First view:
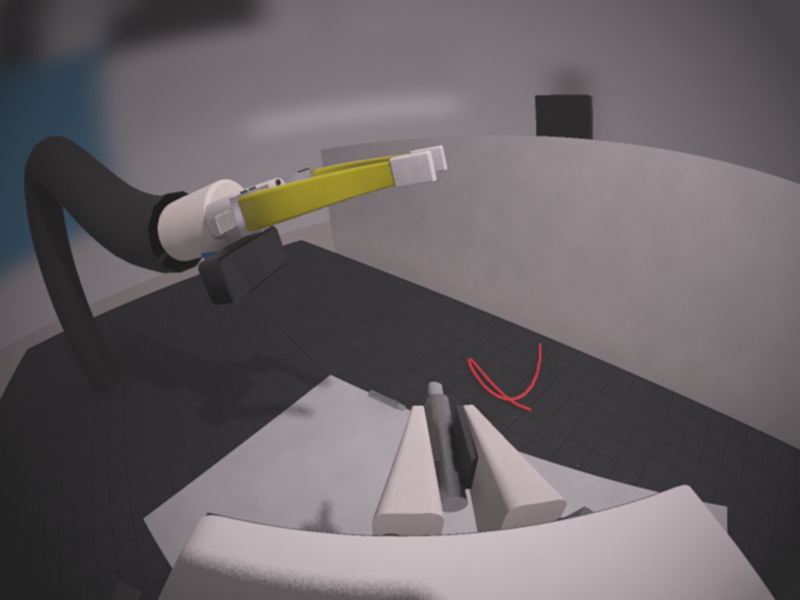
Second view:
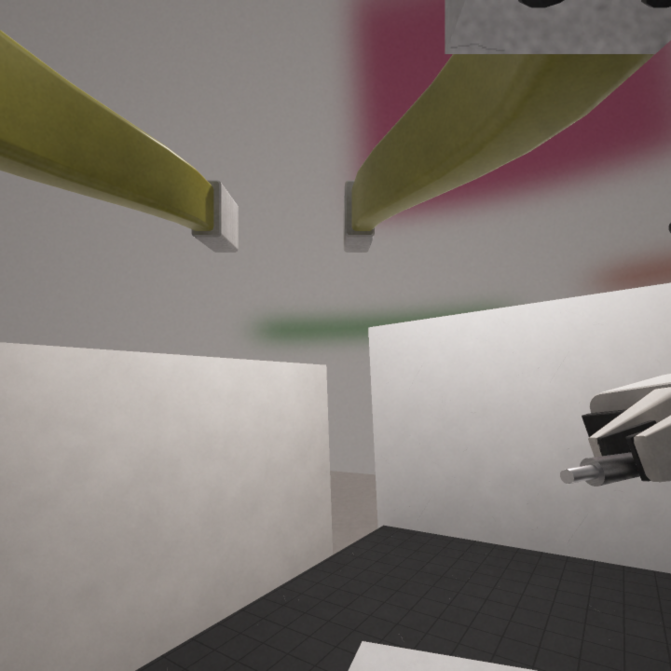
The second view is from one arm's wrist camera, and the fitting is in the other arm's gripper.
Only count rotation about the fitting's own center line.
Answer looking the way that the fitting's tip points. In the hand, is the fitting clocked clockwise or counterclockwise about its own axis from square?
Clockwise
